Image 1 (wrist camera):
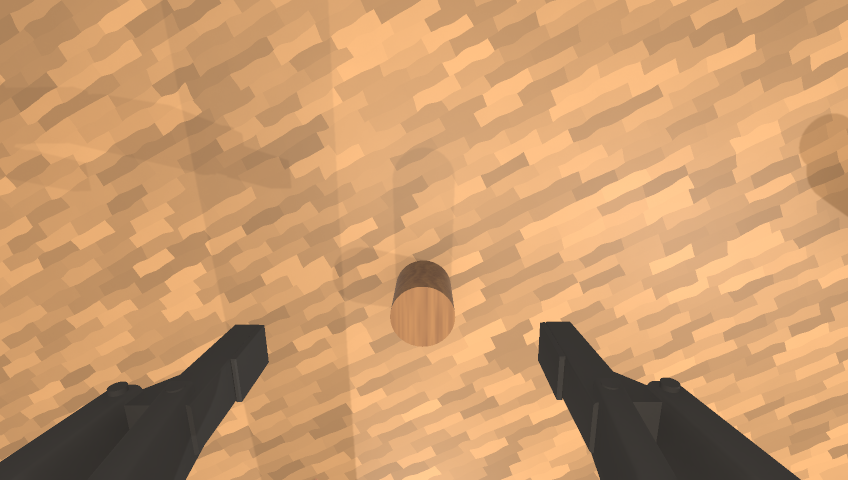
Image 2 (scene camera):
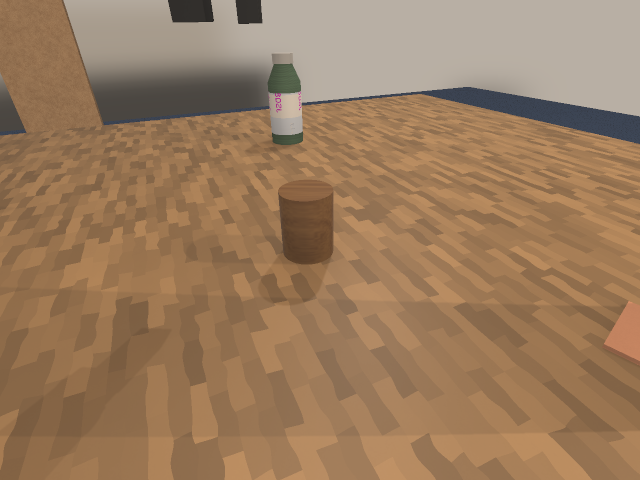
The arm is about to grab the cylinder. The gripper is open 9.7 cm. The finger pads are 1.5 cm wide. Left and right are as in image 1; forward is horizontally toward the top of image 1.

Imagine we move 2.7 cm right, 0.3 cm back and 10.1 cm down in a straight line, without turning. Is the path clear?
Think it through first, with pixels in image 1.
Path of the gripper's tip: (402, 342) to (457, 263)
Height above the table: 15.7 cm to 5.6 cm
Nothing is in the way.
Answer: Yes
